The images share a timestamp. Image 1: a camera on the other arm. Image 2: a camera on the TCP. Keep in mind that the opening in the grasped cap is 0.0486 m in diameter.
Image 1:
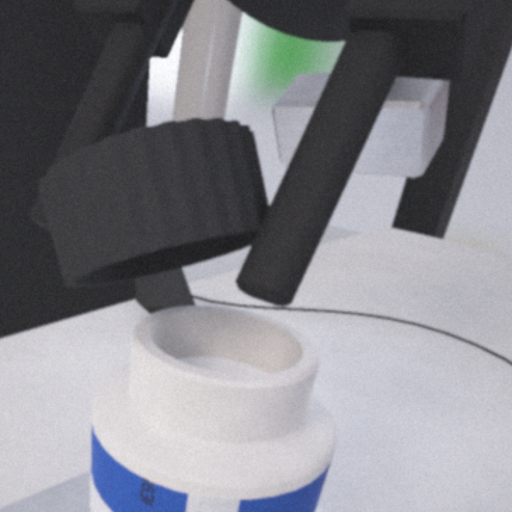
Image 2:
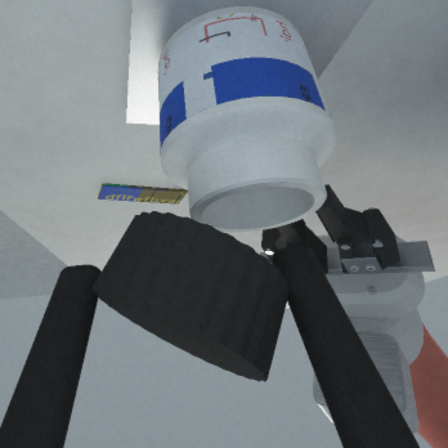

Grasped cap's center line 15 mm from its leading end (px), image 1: (155, 200)
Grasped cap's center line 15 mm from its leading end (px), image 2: (186, 306)
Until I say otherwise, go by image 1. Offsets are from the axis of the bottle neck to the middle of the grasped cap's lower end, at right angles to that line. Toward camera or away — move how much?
10.3 mm toward the camera.
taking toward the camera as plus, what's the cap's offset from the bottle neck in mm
-10.3 mm
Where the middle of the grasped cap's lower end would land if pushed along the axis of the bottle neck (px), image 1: (164, 315)
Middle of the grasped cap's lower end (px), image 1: (169, 261)
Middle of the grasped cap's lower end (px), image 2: (205, 259)
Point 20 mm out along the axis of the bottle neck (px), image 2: (269, 271)
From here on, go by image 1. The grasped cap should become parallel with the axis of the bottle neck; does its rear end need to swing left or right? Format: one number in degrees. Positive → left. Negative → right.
-20.8
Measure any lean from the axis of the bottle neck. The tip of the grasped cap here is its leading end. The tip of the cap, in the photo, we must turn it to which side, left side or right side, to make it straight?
left
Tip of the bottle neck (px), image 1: (226, 338)
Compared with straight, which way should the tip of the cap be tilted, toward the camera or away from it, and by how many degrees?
Away from the camera, 20.7°
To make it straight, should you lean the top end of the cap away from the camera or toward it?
toward
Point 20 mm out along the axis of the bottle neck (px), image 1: (239, 259)
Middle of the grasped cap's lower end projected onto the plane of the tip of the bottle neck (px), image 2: (201, 215)
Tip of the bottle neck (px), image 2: (257, 210)
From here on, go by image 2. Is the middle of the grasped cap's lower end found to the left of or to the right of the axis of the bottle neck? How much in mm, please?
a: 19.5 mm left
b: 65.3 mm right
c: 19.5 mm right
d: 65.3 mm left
a
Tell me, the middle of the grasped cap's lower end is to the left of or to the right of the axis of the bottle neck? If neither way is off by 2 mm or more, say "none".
Left
